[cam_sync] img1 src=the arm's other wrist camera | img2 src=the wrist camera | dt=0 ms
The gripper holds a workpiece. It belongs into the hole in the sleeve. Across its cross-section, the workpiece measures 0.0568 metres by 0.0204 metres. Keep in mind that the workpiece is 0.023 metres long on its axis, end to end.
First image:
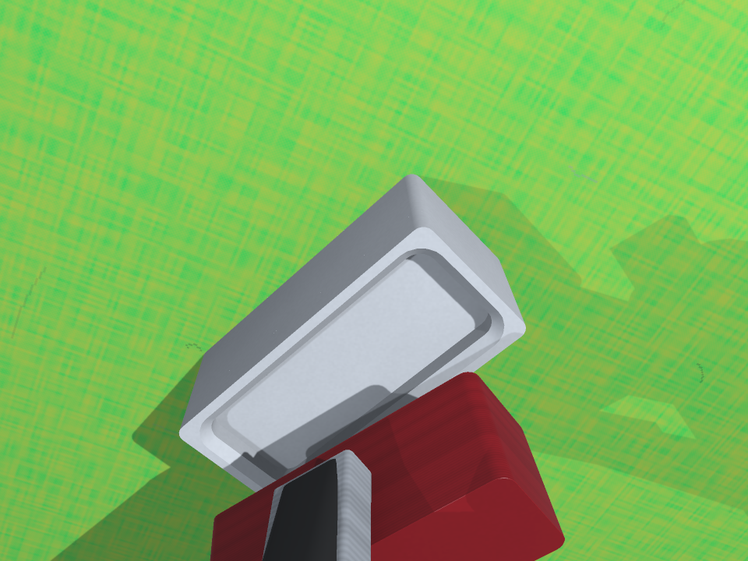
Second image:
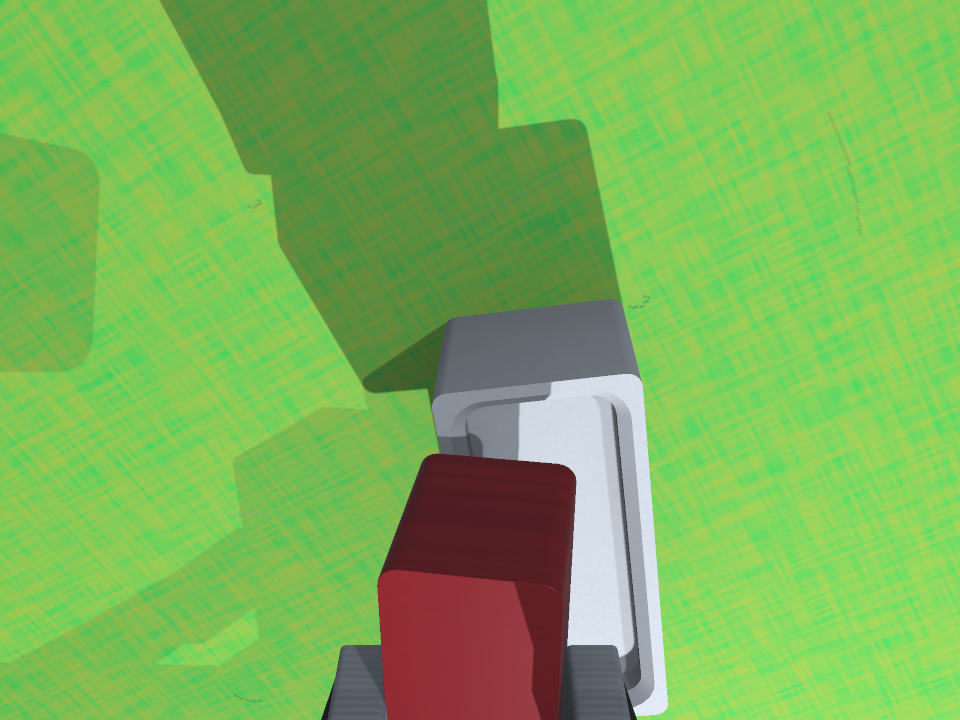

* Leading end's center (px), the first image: (366, 477)
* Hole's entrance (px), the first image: (346, 383)
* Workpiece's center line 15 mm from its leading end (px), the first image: (374, 548)
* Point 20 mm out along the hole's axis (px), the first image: (345, 453)
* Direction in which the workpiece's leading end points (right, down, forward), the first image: [-0.11, -0.53, 0.84]
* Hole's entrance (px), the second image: (559, 568)
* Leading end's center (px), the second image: (496, 625)
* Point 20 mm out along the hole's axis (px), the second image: (565, 662)
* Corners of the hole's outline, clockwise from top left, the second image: (460, 416), (615, 399), (644, 698), (512, 708)
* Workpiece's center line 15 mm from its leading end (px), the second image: (480, 708)
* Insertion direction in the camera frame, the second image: [0.04, -0.44, 0.90]
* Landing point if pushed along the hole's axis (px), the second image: (498, 554)
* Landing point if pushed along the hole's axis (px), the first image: (364, 421)
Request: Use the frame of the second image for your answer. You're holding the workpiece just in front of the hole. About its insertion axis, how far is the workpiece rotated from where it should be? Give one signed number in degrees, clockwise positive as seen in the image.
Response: +8°
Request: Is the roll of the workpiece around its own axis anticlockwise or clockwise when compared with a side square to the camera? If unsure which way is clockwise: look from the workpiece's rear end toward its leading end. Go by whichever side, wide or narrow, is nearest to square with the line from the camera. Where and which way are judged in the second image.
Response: Anticlockwise
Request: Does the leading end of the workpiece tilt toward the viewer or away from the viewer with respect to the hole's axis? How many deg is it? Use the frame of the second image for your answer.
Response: Toward, 1 deg
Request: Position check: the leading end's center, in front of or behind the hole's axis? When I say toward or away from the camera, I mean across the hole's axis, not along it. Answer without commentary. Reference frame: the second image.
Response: In front
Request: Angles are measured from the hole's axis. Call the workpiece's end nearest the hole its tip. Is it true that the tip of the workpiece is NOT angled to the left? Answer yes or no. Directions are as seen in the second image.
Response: yes
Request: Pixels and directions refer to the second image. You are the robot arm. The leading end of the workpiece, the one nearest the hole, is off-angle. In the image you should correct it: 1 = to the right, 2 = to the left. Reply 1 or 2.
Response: 2
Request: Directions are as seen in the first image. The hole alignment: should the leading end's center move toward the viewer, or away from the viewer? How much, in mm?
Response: Toward, 9.4 mm
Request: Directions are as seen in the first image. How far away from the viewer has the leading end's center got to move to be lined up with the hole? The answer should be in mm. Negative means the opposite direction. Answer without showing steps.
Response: -9.4
